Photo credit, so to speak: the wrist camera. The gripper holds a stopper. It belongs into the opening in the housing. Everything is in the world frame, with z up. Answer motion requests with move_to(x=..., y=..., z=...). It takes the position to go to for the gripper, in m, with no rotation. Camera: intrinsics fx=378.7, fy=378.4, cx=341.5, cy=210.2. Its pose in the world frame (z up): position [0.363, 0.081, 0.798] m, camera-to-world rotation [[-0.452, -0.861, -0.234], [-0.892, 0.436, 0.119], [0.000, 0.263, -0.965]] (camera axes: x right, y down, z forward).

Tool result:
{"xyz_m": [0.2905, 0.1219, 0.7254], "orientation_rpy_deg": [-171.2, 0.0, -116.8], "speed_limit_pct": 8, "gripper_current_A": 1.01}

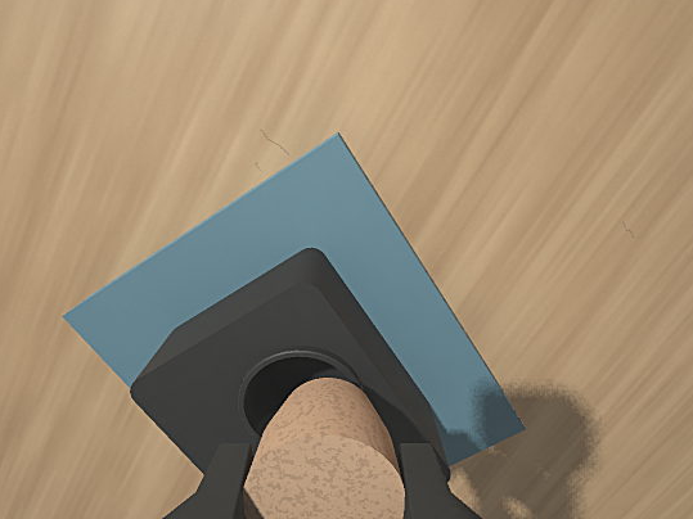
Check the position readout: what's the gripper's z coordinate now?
0.7254
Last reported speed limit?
8%
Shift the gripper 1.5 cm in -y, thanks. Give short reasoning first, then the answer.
Now at [0.2905, 0.1219, 0.7254]
Move by [0.0000, -0.0150, 0.0000]
x: 0.2905 + 0.0000 = 0.2905
y: 0.1219 - 0.0150 = 0.1069
z: 0.7254 + 0.0000 = 0.7254
=> move_to(x=0.2905, y=0.1069, z=0.7254)
